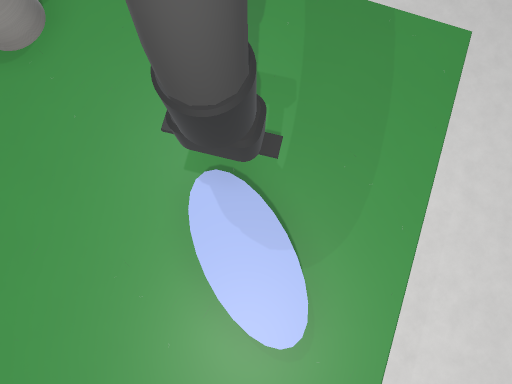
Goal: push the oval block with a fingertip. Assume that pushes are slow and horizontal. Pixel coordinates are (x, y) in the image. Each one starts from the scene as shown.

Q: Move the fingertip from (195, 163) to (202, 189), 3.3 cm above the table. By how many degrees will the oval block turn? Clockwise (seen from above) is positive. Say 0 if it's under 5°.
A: 0

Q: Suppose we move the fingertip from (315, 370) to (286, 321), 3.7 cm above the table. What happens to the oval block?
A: It slides along with almost no turn.
